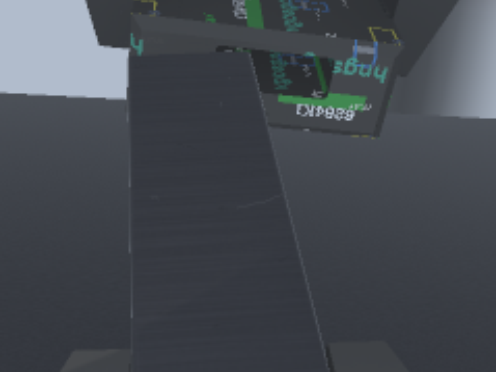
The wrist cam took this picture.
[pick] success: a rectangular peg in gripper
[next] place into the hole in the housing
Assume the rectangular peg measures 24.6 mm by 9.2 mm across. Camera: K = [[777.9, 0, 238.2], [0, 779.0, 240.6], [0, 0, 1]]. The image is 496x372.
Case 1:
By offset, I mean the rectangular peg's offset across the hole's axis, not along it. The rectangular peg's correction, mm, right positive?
17 mm

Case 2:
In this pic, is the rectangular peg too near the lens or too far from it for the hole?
Too near

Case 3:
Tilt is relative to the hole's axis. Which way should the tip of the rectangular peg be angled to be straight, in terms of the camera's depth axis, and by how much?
Away from the camera, 5°

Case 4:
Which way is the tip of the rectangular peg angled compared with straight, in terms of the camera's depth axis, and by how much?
Toward the camera, 5°

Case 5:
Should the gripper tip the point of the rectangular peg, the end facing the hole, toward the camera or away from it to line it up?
Away from it

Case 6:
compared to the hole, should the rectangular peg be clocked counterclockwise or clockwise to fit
clockwise

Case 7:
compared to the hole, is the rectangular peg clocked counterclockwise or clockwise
counterclockwise

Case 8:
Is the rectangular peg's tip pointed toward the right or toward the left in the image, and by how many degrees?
Toward the left, 4°
